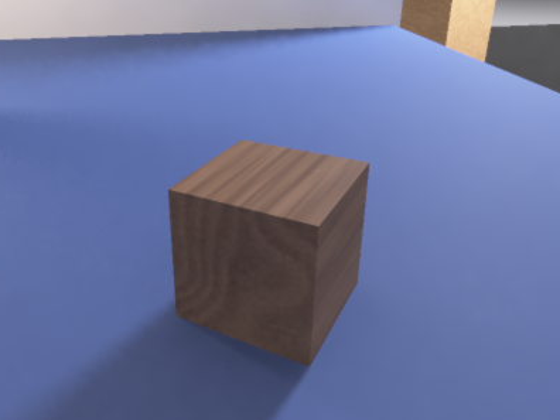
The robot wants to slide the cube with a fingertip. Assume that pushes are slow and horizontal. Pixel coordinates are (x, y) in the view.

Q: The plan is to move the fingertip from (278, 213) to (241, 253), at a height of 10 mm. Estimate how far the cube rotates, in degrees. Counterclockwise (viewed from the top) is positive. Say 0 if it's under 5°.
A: 24
